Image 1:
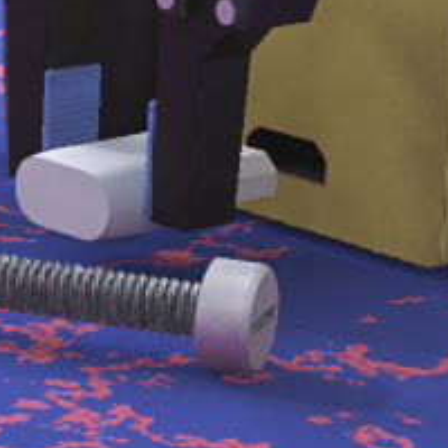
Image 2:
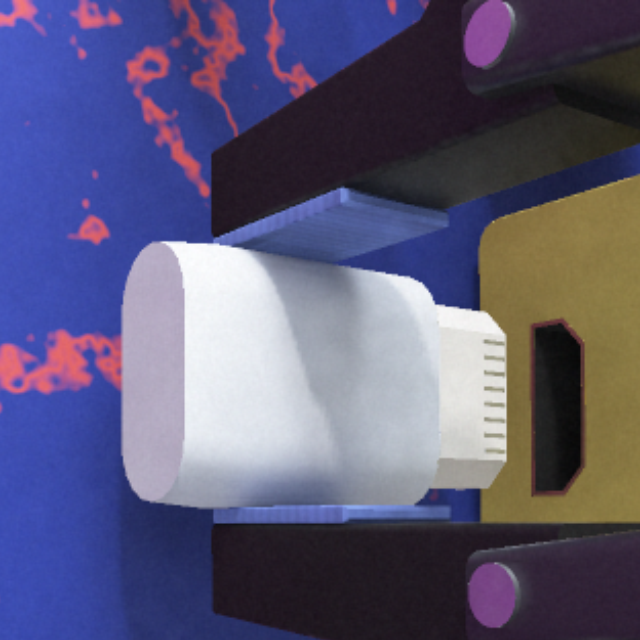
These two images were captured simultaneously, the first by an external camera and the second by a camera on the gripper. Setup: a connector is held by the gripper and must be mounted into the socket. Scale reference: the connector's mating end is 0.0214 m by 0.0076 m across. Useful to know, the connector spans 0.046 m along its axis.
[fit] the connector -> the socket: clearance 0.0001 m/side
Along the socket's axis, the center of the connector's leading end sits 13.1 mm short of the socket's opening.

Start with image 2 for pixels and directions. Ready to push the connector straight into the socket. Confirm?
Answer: Yes. It's lined up and straight, so push it straight in.

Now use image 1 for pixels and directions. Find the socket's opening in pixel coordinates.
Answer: (285,153)

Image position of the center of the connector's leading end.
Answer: (237,162)

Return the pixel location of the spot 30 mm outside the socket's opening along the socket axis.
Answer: (174,175)

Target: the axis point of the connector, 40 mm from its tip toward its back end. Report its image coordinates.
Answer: (83,193)

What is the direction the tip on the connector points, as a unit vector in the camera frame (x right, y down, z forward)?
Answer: [0.73, -0.15, 0.66]

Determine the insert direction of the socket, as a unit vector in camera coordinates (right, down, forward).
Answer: [0.73, -0.16, 0.66]

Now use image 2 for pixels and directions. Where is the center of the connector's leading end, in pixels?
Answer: (484,401)

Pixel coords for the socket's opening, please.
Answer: (557,407)

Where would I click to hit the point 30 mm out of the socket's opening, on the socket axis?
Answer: (378,391)

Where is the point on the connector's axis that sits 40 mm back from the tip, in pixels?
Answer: (201,376)

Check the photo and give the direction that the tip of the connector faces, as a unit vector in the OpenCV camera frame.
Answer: [0.81, 0.01, 0.59]

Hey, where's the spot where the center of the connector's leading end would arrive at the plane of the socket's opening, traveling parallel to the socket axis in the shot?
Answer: (557,407)

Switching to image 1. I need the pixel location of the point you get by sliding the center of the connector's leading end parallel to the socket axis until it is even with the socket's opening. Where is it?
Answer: (285,153)
